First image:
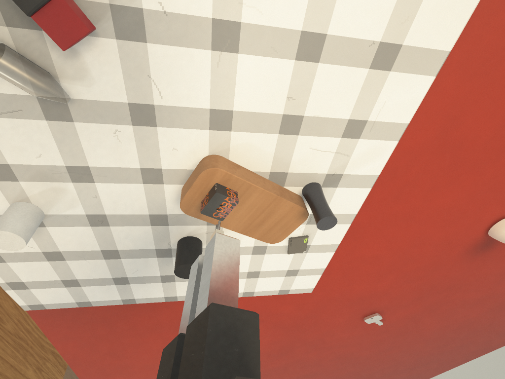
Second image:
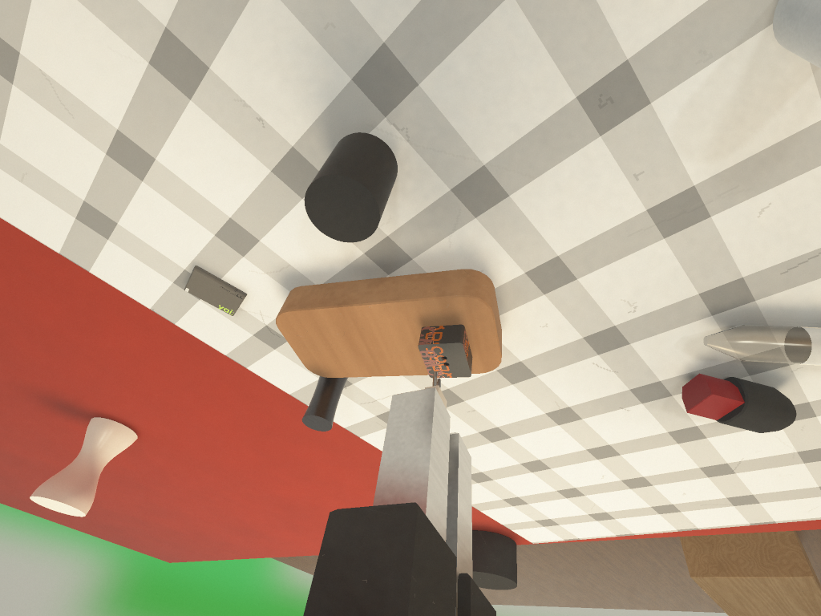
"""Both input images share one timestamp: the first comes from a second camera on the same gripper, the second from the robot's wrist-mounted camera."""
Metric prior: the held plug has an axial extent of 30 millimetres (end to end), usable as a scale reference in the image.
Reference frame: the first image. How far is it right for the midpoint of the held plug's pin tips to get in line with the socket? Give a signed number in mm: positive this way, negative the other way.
+1
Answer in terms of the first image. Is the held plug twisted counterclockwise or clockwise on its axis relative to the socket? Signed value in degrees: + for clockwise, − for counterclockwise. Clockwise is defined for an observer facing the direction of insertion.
-7
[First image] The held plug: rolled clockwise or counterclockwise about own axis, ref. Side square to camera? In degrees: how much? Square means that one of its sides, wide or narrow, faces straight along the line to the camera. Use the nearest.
Hard to tell from this view: somewhere between 41° clockwise and 1° clockwise. A closer look or another angle would help.
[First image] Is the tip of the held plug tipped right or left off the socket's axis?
right
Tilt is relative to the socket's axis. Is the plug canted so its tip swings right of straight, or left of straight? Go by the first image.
Right
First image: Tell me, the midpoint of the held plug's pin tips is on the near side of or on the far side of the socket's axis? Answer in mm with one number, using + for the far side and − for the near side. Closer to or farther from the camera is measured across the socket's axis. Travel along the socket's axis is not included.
+3
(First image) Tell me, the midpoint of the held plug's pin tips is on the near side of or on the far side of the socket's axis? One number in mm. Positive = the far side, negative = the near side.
+3
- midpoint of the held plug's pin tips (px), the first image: (218, 223)
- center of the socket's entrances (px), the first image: (219, 207)
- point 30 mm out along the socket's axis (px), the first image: (221, 250)
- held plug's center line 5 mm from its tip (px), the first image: (217, 230)
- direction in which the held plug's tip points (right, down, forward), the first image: [-0.01, -0.68, 0.73]
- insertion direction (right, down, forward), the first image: [-0.13, -0.66, 0.74]
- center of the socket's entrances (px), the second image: (445, 361)
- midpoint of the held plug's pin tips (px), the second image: (437, 376)
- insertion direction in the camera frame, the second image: [0.16, -0.70, 0.69]
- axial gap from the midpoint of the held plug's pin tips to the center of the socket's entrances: 9 mm
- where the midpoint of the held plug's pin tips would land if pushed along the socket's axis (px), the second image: (440, 355)
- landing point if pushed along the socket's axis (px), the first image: (217, 211)
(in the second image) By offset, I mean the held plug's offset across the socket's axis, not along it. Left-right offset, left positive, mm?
2 mm
